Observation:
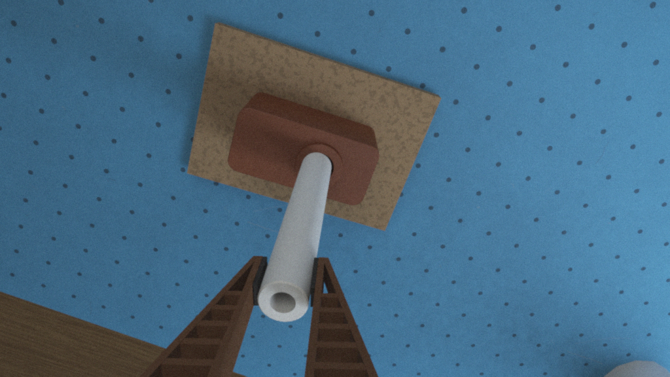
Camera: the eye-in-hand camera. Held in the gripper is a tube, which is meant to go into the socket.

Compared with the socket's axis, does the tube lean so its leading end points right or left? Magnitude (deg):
right, 2°
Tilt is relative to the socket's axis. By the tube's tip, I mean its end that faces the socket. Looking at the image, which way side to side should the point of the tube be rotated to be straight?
Left
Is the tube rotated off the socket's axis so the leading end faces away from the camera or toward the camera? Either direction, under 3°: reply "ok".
ok
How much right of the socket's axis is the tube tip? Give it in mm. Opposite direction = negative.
-1.4
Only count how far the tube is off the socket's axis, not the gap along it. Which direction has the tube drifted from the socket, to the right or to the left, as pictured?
It has drifted to the left.
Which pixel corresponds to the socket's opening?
(318, 167)
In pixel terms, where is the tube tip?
(316, 166)
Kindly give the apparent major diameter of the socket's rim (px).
30 px
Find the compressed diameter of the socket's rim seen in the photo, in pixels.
28 px
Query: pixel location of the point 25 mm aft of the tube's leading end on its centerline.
(312, 182)
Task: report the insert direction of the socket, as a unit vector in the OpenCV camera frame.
[0.02, -0.42, 0.91]
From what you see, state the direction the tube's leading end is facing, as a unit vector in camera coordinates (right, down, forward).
[0.06, -0.43, 0.90]
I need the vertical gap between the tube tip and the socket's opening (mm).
0.5 mm
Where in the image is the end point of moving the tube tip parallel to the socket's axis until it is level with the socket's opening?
(316, 166)
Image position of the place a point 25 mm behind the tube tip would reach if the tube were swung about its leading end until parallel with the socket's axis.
(314, 181)
